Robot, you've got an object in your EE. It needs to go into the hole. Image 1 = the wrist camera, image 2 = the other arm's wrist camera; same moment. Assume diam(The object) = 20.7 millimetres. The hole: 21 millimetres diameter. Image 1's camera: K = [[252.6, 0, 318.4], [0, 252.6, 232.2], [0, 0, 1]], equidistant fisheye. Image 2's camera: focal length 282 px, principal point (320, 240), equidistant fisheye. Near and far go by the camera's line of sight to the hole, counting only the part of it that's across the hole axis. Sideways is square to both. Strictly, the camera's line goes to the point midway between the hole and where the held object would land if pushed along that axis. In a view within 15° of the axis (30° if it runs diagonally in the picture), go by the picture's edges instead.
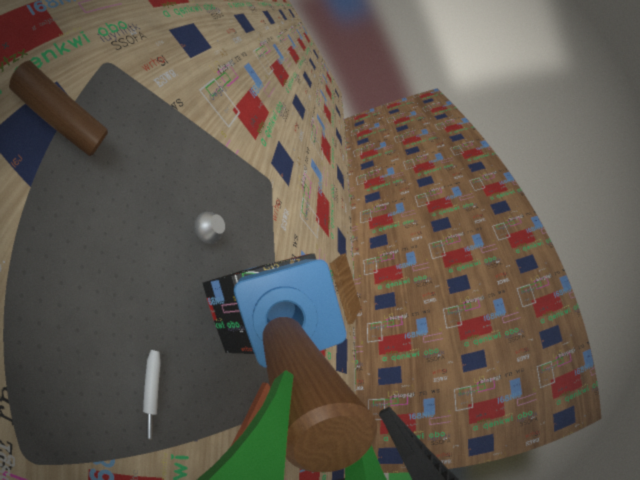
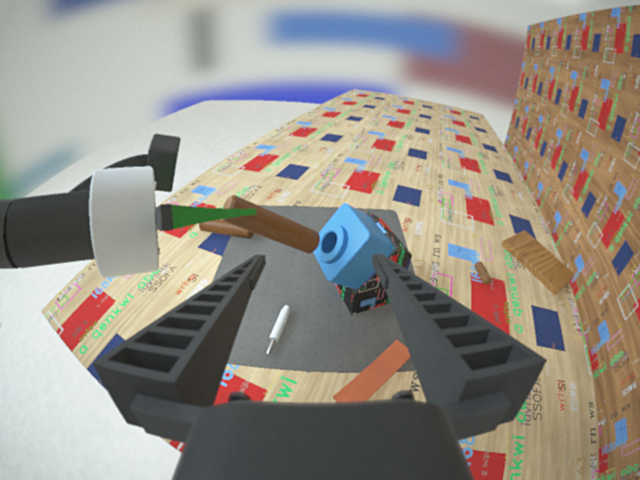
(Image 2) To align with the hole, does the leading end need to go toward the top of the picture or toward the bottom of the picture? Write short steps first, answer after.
Leading end at (313, 242), hole at (328, 242)
Gap along the axis ≈ 15.4 mm
Pushed straight in, it lands at (326, 248)
Its miss has a component of 6.2 px toward the bottom of the picture
Scale that way ≈ 1.12 px/mm
Offset = 6.2 / 1.12 = 5.5 mm
Answer: up

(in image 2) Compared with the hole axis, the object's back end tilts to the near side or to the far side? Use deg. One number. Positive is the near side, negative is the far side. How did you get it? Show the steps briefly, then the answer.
If it were straight, the object would be seen about 54° from end-on
It's seen about 54° from end-on
Its back end leans 54 - 54 = 0°
Answer: 0

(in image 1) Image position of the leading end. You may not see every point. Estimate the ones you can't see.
(282, 335)

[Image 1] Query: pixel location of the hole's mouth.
(285, 319)

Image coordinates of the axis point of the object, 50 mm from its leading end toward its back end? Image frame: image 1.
(302, 380)

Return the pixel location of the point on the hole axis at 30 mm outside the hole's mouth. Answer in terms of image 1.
(294, 335)

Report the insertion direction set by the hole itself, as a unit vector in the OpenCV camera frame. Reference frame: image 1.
[-0.25, 0.10, 0.96]

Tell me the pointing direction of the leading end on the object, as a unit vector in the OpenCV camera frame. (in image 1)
[-0.25, 0.10, 0.96]

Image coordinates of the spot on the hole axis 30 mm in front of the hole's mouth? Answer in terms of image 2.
(302, 230)

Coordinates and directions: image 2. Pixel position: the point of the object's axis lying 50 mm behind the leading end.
(264, 222)

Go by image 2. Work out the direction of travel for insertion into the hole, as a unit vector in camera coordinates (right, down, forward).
[0.74, 0.31, 0.60]

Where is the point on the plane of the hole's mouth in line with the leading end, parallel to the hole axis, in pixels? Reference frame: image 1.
(279, 327)
